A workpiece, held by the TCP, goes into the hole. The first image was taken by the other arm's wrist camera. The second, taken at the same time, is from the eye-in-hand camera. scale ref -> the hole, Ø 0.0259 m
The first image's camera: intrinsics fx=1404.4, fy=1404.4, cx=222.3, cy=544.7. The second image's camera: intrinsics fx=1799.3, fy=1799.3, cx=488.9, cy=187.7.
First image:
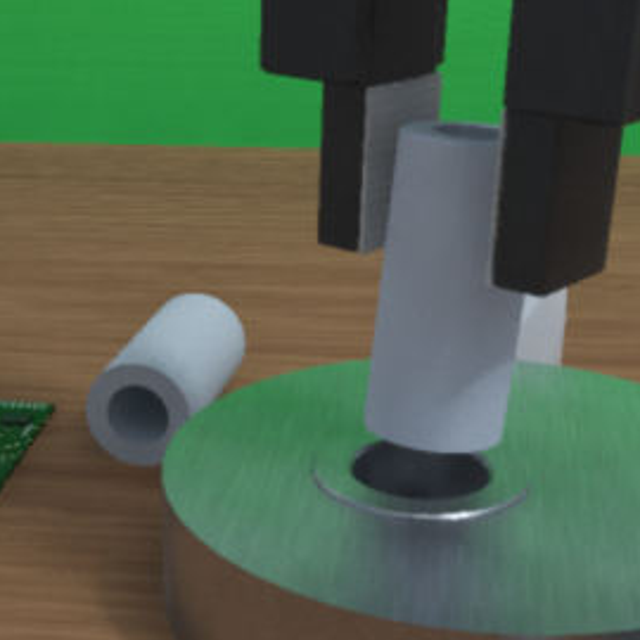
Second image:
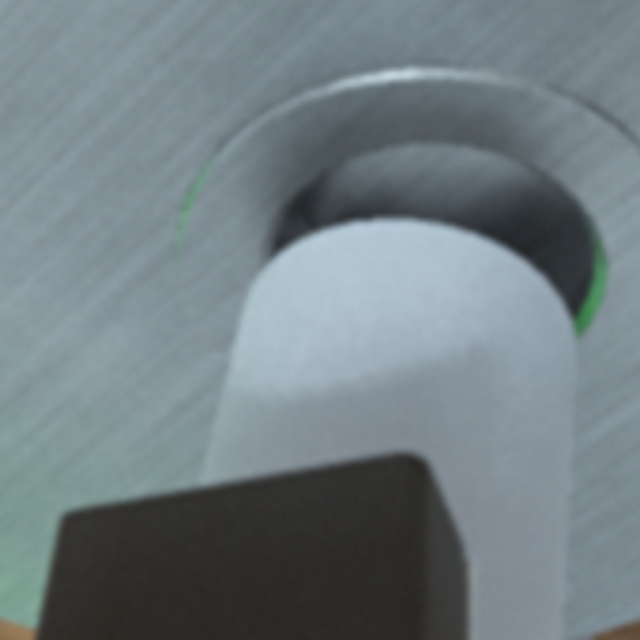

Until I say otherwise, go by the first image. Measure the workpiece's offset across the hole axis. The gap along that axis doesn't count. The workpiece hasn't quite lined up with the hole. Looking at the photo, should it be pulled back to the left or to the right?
It should be pulled back to the left.
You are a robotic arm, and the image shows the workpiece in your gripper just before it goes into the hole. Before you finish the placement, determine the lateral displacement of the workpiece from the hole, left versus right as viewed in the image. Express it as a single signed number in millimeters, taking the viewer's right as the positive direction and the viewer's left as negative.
+1.6 mm
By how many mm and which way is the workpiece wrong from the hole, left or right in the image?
1.6 mm right
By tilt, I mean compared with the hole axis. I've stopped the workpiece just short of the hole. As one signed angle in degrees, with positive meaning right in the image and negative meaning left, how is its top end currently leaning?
4°
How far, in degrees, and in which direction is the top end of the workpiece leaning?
4° to the right
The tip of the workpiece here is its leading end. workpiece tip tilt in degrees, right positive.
-4
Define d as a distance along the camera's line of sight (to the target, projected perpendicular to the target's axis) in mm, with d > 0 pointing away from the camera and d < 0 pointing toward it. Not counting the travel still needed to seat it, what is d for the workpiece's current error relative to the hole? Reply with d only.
0.9
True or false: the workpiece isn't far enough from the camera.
False
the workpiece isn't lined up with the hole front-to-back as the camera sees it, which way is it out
back, away from the camera
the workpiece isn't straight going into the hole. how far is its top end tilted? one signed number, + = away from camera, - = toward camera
+3°
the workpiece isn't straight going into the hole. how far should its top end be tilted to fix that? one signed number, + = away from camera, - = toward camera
-3°
